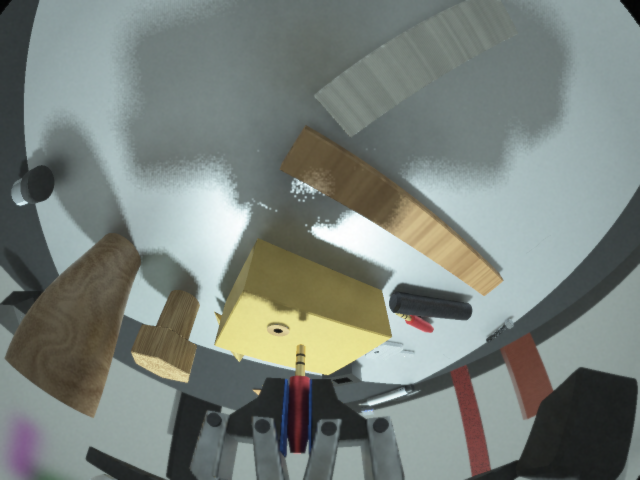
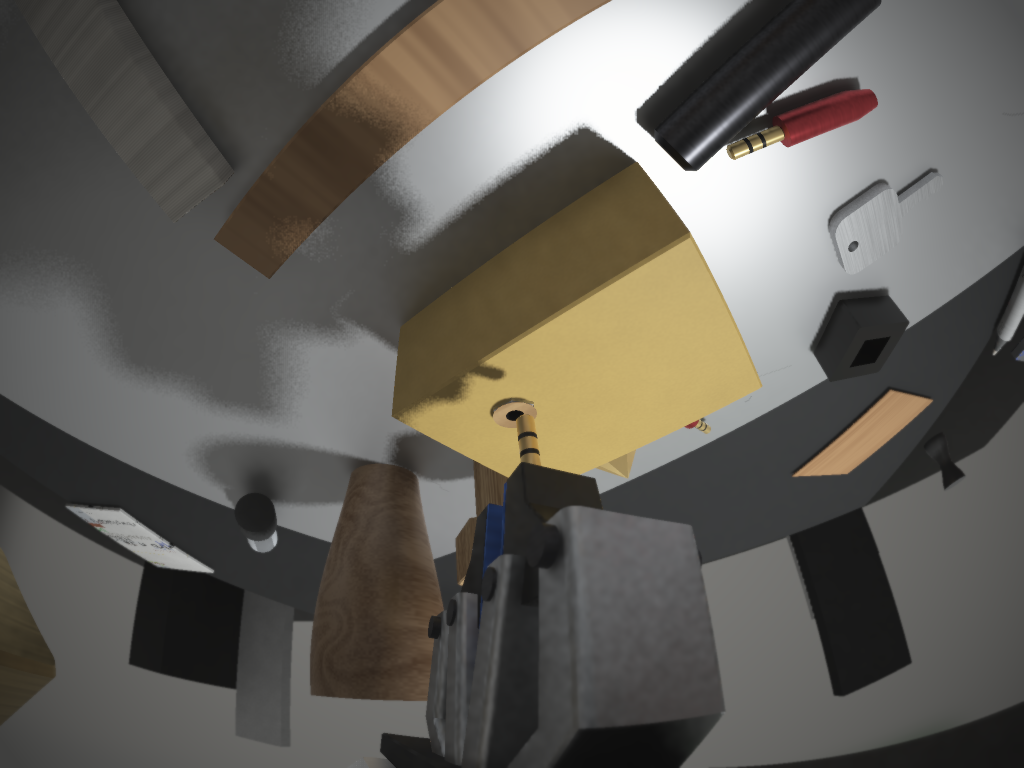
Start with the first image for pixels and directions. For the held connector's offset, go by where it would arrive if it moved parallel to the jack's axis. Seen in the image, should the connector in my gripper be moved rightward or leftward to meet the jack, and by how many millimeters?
Leftward, 10 mm
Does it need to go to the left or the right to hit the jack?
left
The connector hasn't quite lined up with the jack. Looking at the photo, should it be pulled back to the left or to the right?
It should be pulled back to the left.
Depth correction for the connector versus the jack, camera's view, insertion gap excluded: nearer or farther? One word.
farther
